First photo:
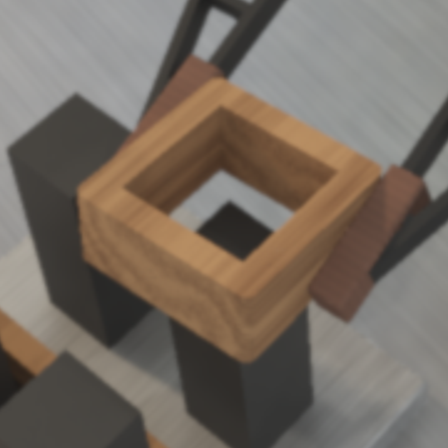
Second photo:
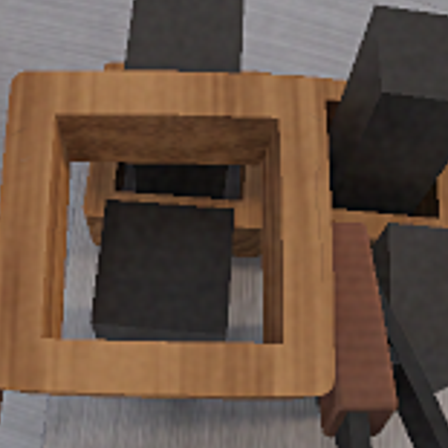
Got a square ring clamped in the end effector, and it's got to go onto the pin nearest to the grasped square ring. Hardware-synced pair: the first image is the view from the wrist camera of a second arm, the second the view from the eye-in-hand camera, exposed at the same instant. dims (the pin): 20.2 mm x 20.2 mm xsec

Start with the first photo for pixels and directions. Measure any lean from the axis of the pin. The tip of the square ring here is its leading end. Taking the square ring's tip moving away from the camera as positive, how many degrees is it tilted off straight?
-6°
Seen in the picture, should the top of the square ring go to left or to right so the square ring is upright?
left
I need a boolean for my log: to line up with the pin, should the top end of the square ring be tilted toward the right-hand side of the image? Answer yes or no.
no
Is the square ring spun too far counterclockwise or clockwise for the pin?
Counterclockwise
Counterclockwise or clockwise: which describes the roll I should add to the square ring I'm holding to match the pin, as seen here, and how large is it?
Clockwise, 4°.
